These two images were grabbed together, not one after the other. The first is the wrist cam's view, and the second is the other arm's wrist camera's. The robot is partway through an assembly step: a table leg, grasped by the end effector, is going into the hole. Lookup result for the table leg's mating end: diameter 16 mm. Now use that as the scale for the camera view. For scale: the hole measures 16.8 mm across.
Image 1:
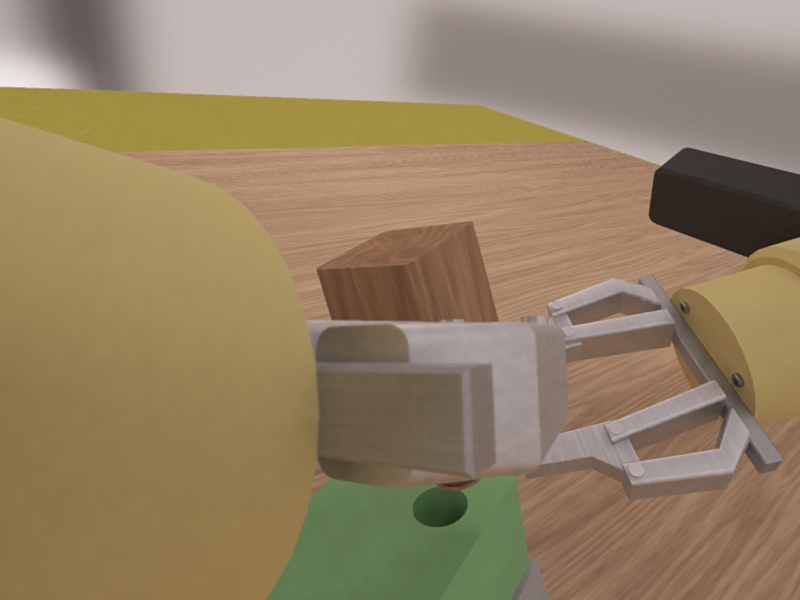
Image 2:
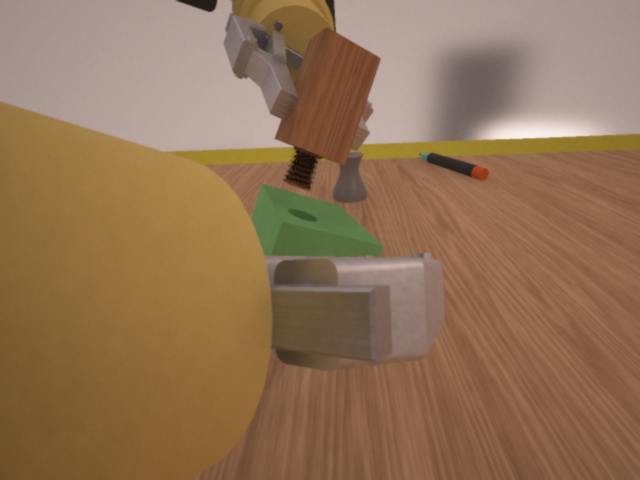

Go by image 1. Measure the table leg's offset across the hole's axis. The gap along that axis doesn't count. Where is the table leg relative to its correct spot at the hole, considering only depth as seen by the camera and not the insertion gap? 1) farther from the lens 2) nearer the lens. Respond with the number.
2
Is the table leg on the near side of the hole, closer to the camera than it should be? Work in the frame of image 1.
Yes
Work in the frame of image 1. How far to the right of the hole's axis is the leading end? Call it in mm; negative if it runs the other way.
7
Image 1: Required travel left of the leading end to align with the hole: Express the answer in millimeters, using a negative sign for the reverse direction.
7
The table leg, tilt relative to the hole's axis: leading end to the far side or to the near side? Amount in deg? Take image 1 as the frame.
2 deg to the far side
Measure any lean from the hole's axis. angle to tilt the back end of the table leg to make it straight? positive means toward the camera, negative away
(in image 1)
-2°
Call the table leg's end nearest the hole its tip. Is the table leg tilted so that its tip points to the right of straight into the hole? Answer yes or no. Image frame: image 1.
yes
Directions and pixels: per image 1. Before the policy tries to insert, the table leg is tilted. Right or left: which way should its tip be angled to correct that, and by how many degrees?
Left, 4 degrees
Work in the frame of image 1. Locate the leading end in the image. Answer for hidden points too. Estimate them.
(458, 471)
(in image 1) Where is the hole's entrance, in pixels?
(439, 505)
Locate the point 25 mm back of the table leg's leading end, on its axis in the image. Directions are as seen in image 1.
(437, 396)
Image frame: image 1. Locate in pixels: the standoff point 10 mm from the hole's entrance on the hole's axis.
(434, 477)
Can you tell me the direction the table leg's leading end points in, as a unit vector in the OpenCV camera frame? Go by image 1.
[0.26, 0.91, 0.33]
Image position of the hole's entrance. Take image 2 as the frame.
(303, 215)
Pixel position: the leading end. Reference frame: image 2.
(296, 185)
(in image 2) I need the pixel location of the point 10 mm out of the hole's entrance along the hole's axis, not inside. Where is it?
(309, 197)
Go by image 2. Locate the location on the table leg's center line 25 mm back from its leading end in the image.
(313, 137)
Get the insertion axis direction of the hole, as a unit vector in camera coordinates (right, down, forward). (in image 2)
[-0.34, 0.89, 0.30]
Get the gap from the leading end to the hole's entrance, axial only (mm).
14
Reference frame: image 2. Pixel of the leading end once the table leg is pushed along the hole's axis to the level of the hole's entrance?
(287, 211)
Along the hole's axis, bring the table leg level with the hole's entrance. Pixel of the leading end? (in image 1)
(466, 513)
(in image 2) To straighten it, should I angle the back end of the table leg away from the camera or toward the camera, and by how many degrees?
Toward the camera, 5 degrees
